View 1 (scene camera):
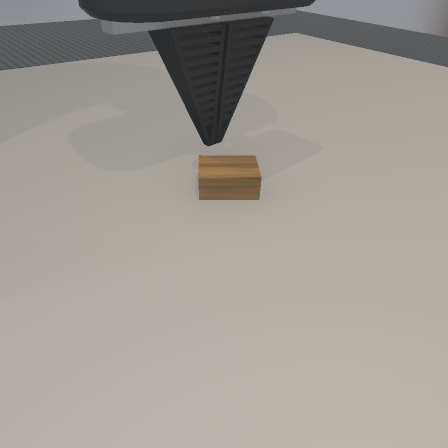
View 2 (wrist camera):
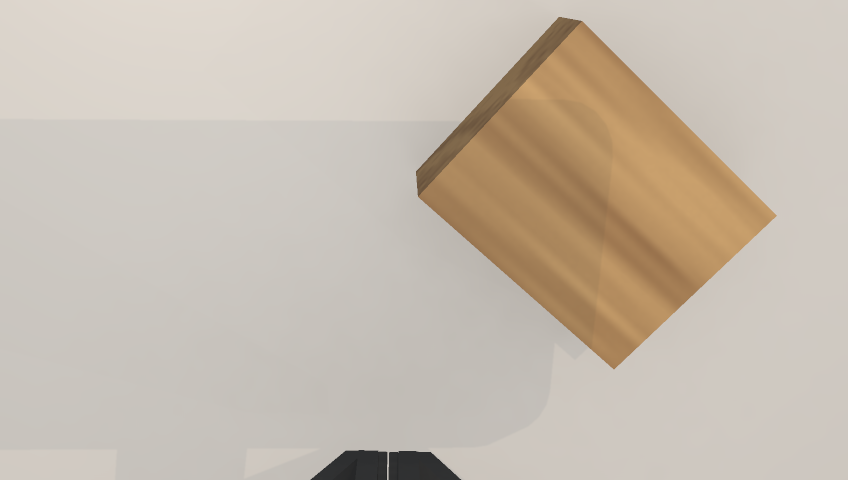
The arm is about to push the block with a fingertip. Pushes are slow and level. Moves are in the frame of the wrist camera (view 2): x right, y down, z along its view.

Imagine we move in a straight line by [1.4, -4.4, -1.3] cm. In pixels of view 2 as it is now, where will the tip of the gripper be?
[509, 104]

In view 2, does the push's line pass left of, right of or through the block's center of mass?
Left of it

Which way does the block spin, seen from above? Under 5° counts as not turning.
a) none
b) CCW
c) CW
c

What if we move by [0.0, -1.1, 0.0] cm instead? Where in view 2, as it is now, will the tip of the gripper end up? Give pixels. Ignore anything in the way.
[387, 380]

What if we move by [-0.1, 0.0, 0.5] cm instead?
[379, 455]
